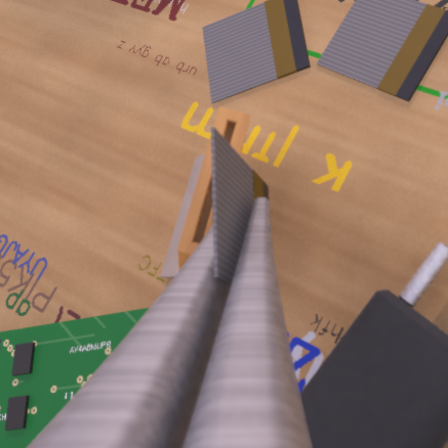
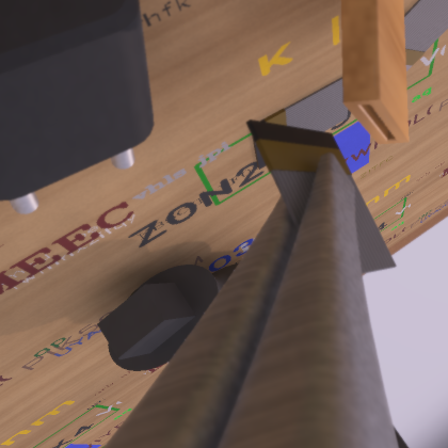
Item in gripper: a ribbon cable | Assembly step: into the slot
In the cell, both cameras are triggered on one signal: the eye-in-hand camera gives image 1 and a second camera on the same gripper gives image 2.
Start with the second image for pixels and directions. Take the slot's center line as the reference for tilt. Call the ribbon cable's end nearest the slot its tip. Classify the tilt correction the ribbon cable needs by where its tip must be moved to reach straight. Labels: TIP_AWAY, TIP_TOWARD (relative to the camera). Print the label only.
TIP_TOWARD
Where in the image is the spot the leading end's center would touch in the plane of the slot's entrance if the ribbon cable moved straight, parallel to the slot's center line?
(292, 114)
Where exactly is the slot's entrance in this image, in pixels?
(379, 124)
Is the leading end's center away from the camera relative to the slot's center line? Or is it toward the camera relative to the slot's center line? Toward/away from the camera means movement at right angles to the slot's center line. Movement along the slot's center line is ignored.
toward
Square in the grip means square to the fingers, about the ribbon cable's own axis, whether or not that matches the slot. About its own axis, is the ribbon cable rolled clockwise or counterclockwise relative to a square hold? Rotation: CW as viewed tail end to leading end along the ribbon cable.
counterclockwise
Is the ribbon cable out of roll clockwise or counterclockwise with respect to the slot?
counterclockwise
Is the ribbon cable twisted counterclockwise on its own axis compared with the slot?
yes
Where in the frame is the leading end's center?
(292, 128)
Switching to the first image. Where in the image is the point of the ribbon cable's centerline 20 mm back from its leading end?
(236, 218)
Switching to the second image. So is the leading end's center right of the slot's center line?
no
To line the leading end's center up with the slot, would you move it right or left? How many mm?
right, 17 mm
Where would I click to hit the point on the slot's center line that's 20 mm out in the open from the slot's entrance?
(382, 220)
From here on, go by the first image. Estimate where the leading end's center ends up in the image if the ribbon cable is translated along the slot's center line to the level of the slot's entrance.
(267, 248)
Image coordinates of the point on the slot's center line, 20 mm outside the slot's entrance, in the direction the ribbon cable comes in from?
(219, 153)
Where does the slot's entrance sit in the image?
(215, 180)
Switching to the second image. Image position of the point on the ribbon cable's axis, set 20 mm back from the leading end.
(337, 220)
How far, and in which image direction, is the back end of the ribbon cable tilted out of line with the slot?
24° to the right
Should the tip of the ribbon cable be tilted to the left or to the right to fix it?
The tip should be tilted to the right.
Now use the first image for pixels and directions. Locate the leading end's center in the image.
(269, 246)
